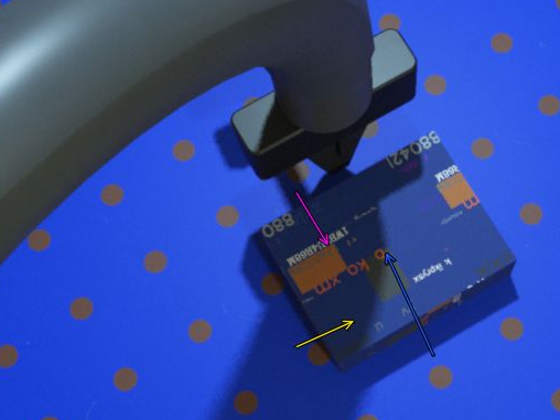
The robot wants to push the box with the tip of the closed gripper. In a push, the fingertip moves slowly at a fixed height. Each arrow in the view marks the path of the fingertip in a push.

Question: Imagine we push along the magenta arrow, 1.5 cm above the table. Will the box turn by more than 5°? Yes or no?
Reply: Yes

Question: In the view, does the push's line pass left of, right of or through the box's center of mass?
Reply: Left of it

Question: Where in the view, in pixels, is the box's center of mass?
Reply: [387, 252]

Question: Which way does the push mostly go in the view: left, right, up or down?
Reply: down

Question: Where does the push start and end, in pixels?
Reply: From [296, 192] to [327, 243]
